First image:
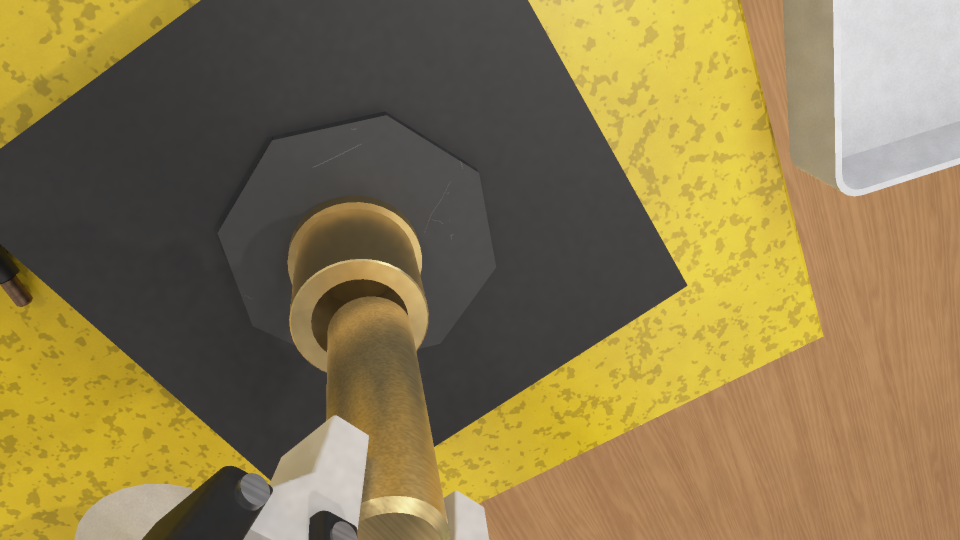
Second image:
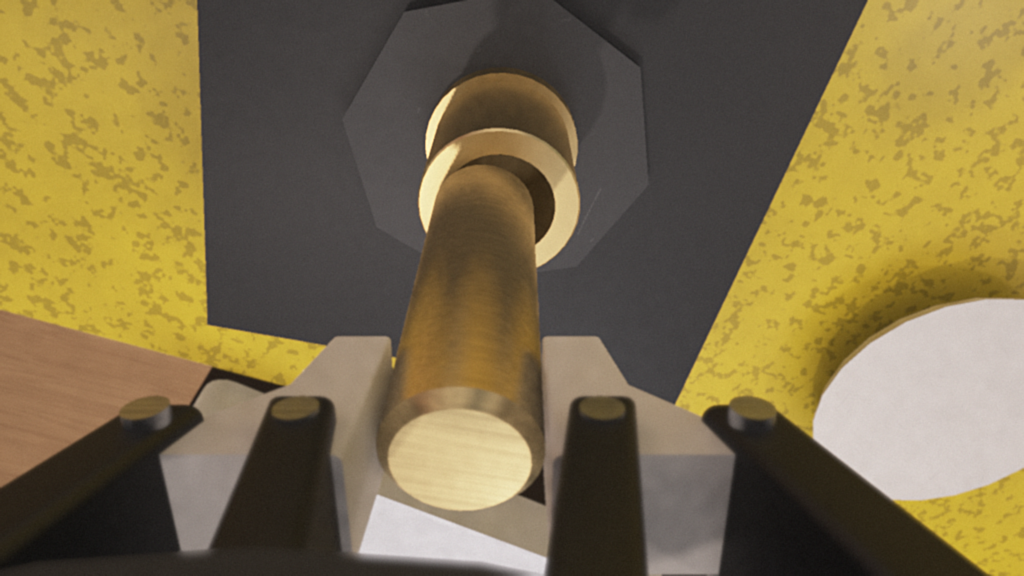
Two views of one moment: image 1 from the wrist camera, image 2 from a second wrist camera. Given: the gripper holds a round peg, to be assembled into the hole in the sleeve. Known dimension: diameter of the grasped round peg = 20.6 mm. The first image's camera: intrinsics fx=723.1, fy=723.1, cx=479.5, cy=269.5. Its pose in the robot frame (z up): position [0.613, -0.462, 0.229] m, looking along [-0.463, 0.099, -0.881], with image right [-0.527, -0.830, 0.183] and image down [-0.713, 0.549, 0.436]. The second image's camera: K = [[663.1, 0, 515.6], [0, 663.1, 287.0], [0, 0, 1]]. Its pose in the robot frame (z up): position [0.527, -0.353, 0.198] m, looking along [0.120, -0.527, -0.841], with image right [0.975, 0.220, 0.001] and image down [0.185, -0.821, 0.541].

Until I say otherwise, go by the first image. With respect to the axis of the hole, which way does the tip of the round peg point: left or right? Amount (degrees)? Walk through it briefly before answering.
Tip at (369, 329)
50 mm back along its center line: (381, 466)
If it were straight, that would be at (383, 465)
The difference has a component of 1.5 px left
At about 5.4 px/mm, that's 1.5 / 5.4 = 0.3 mm
Its rear end leans asin(0.3 / 50) = 0° that way
So: 0°
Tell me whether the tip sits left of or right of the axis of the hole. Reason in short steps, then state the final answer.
Tip at (369, 329), hole at (360, 322)
Gap along the axis ≈ 0.2 mm
Pushed straight in, it lands at (369, 329)
Its miss has a component of 8.8 px right
Scale that way ≈ 4.09 px/mm
Offset = 8.8 / 4.09 = 2.2 mm
So: right
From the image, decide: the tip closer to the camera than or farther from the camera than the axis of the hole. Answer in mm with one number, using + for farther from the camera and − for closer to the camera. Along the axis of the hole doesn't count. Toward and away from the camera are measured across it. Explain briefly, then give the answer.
The first image: tip at (369, 329), hole at (360, 322)
The second image: tip at (484, 208), hole at (499, 207)
Let g be the gap along the axis, d the offset away from the first image's camera, and s the offset to the right in the first image
s ≈ 2.2 mm
In the first image it looks 2.1 mm out along the axis: 0.5 g + 0.87 d - 0.01 s = 2.1
In the second image it looks 0.2 mm out along the axis: 0.44 g - 0.6 d + 0.67 s = 0.2
Solving: g = 0.2 mm, d = 2.3 mm
So: 2.3
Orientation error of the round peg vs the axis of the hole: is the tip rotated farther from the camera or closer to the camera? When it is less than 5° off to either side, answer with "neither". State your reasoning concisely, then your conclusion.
Tip at (369, 329)
50 mm back along its center line: (381, 466)
If it were straight, that would be at (383, 465)
The difference has a component of 1.4 px farther from the camera
At about 4.15 px/mm, that's 1.4 / 4.15 = 0.3 mm
Its rear end leans asin(0.3 / 50) = 0° that way
So: neither
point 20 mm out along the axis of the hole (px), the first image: (363, 367)
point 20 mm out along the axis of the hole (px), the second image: (496, 255)
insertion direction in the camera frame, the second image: [0.00, -0.54, 0.84]
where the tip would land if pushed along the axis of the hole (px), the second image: (484, 207)
